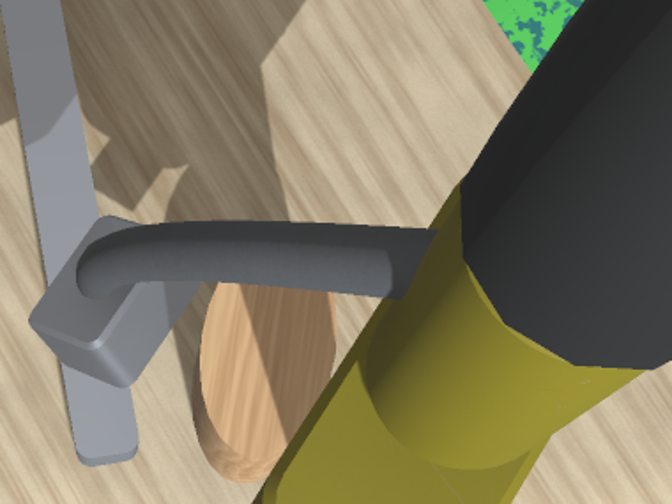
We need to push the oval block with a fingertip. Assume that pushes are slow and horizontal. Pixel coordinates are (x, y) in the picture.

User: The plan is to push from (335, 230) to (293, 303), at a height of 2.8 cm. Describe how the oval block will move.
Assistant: It slides along with almost no turn.
